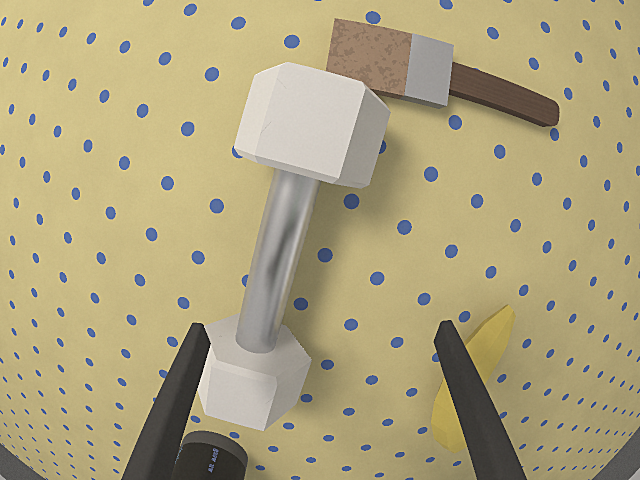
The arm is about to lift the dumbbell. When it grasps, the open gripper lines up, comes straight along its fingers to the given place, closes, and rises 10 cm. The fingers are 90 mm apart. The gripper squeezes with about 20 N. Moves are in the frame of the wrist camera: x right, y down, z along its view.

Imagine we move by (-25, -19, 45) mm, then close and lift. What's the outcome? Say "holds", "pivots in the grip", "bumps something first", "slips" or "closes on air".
slips
